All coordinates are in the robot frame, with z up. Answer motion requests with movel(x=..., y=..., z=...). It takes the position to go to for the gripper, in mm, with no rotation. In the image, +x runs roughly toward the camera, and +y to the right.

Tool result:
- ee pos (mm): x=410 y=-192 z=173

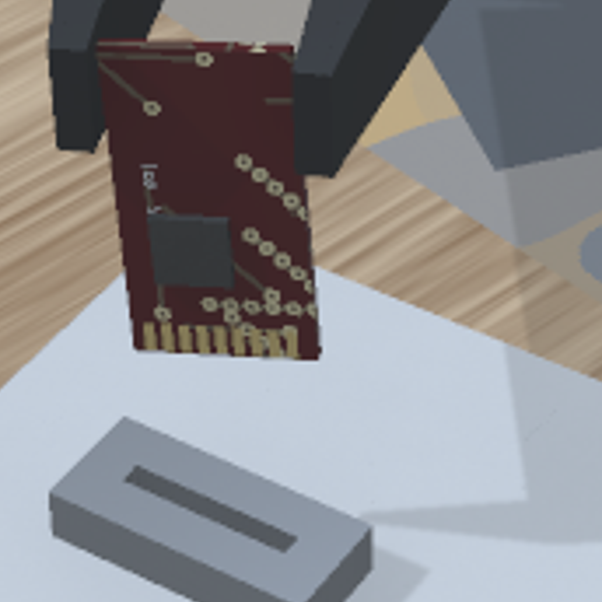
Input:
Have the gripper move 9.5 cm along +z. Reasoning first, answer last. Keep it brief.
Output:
Now at x=410 y=-192 z=173
Move by x=0 y=0 z=95
x: 410 + 0 = 410
y: -192 + 0 = -192
z: 173 + 95 = 268
Answer: movel(x=410, y=-192, z=268)
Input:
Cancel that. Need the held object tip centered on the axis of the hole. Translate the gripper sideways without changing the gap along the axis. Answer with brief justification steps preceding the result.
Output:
Now at x=410 y=-192 z=173
Move by x=4 y=-2 z=0
x: 410 + 4 = 414
y: -192 - 2 = -194
z: 173 + 0 = 173
Answer: movel(x=414, y=-194, z=173)
